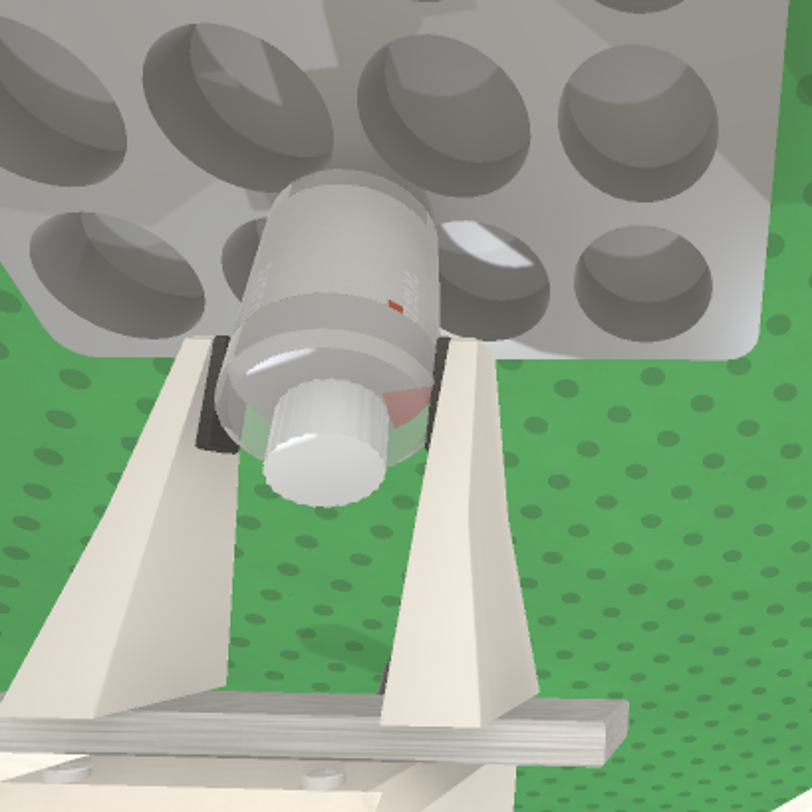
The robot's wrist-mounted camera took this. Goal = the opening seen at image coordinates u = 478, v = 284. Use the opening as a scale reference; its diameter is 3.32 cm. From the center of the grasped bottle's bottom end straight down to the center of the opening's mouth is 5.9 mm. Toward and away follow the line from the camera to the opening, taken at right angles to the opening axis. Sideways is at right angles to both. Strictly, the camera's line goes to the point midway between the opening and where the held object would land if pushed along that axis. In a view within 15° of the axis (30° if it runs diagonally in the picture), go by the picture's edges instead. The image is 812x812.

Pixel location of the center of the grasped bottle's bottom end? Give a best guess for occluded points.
(357, 235)

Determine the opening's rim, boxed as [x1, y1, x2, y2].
[403, 221, 550, 340]

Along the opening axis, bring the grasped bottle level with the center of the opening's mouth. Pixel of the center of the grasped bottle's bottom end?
(365, 221)

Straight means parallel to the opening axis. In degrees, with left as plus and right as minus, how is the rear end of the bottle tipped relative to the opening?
-12°

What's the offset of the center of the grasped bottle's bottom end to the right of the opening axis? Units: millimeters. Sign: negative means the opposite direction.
-26.3

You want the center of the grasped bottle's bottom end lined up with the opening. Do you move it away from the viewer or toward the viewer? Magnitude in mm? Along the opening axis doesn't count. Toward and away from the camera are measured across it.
2.3 mm away

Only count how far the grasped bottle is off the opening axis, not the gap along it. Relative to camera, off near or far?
Near
